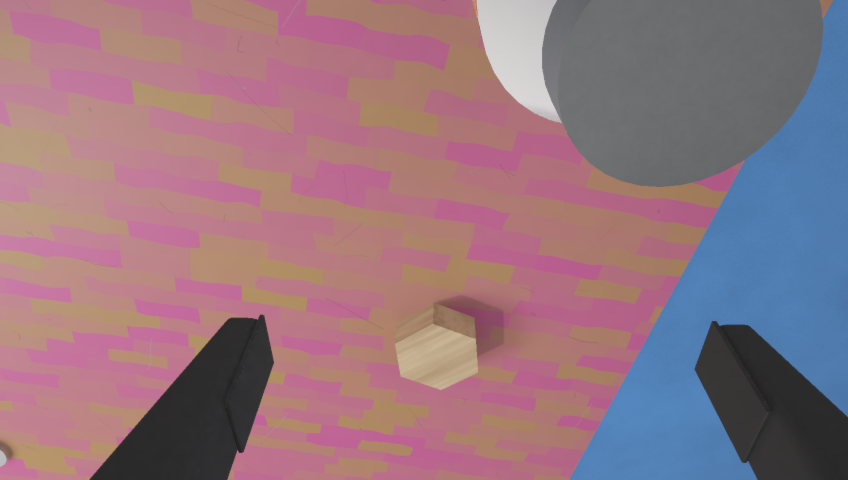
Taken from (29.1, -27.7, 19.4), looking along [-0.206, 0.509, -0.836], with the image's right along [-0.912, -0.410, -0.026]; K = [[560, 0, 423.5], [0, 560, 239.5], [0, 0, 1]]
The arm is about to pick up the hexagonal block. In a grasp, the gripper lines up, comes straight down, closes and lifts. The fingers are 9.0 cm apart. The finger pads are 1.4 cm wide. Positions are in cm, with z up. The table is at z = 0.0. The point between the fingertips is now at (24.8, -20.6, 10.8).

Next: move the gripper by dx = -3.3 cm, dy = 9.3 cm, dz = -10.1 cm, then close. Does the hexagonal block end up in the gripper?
Yes.

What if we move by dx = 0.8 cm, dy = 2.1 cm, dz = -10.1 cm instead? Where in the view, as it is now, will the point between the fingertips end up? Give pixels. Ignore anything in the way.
(422, 182)

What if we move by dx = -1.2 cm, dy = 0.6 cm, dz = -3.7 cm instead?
(504, 278)

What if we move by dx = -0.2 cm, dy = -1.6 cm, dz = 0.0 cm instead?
(530, 290)

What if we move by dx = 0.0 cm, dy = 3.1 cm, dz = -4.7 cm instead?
(427, 301)
